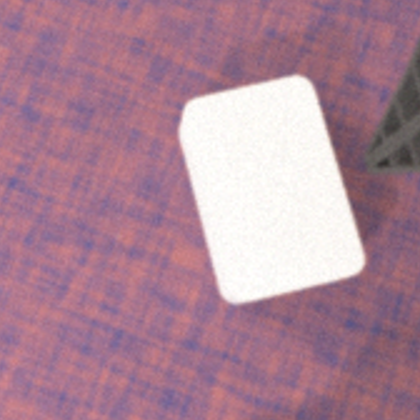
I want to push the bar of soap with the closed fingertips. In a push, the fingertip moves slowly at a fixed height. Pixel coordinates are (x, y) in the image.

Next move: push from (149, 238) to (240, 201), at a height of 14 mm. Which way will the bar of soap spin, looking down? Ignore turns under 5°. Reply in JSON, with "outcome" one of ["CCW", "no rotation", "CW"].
{"outcome": "no rotation"}
